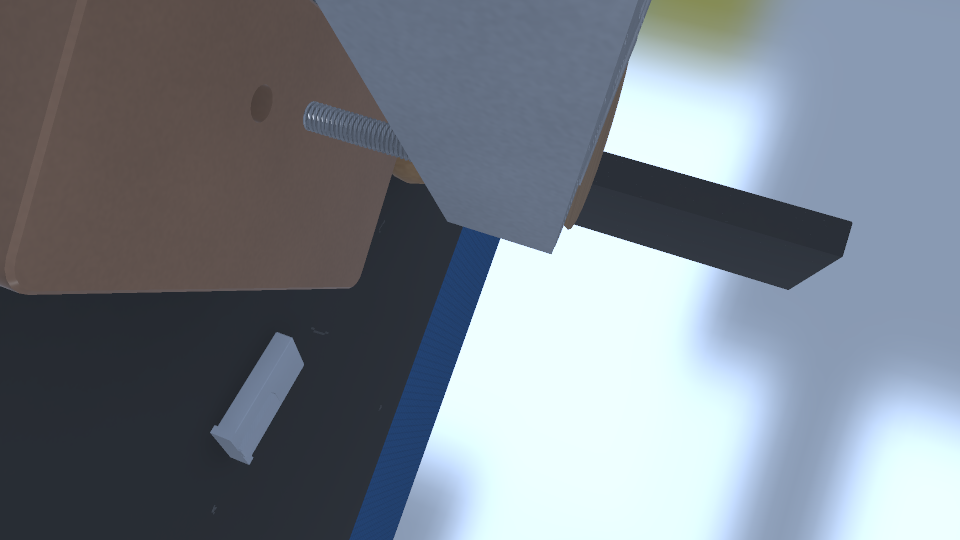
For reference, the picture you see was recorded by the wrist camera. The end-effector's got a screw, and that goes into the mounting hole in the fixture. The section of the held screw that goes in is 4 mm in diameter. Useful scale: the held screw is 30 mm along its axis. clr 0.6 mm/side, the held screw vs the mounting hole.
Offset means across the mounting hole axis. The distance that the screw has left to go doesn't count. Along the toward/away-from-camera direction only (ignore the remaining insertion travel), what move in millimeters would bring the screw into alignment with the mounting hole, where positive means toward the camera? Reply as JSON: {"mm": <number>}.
{"mm": -0.8}

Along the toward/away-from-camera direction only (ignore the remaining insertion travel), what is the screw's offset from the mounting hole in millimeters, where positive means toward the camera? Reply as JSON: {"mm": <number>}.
{"mm": 0.8}
